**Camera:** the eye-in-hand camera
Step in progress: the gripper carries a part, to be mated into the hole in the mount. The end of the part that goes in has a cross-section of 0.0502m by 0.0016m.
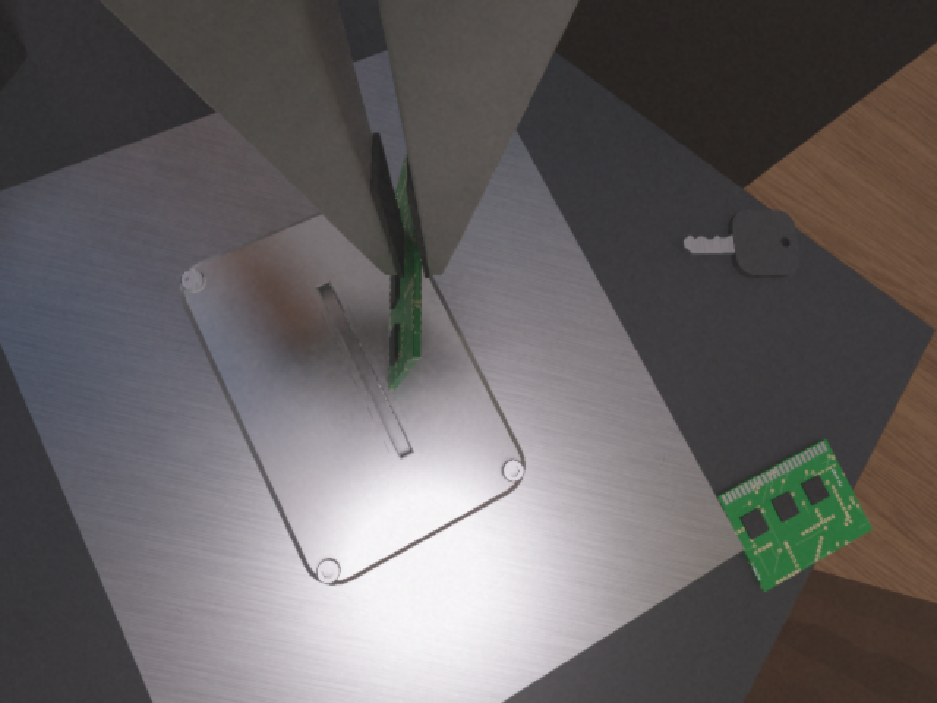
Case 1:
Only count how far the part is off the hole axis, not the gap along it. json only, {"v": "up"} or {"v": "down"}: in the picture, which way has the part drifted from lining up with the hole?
{"v": "up"}
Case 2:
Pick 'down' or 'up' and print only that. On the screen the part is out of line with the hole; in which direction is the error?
up
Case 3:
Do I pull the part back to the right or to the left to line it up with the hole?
left
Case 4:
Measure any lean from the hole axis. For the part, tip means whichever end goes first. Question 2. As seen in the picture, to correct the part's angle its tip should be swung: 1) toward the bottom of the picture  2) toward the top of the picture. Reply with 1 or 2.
2
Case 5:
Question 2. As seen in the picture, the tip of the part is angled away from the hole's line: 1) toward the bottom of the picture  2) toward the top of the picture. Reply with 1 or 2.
1
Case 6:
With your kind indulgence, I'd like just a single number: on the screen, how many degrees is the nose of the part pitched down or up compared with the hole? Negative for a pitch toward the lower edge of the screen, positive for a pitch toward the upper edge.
-4.0°
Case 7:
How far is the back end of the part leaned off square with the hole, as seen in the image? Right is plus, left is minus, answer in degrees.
7.9°
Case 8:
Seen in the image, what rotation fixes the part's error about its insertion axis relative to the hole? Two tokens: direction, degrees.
anticlockwise 27.0
